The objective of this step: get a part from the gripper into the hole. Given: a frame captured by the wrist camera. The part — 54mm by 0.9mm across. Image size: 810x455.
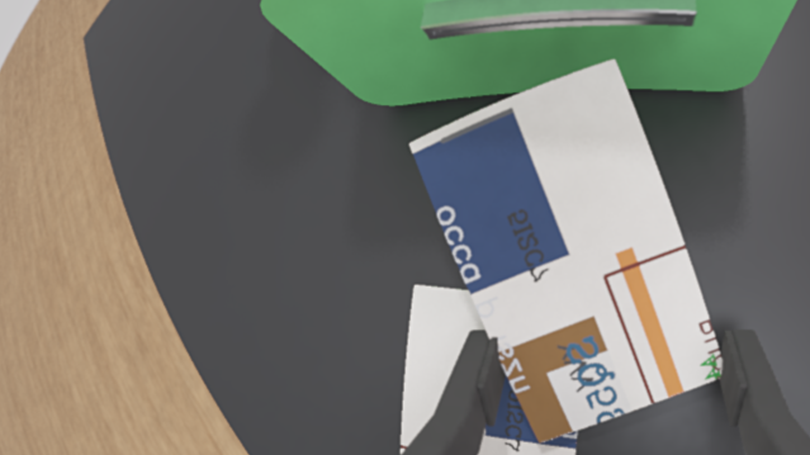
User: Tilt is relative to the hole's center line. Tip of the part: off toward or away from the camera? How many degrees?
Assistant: Toward, 12°

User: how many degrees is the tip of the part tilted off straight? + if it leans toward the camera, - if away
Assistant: +12°

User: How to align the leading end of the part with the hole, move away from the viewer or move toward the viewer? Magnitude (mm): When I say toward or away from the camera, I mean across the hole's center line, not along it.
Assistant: toward, 20.4 mm

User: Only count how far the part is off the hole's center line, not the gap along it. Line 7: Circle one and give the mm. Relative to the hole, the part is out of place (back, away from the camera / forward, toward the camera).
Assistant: Back, away from the camera, 20.4 mm

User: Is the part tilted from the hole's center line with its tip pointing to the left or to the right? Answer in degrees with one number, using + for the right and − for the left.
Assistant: -23

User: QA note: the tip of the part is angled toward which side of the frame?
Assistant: Left

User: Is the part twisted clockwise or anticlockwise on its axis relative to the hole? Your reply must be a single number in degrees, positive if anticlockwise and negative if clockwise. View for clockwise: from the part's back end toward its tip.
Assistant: -1
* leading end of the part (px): [508, 98]
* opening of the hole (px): [555, 20]
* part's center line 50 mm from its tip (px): [582, 285]
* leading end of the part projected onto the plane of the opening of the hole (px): [511, 64]
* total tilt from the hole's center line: 26°
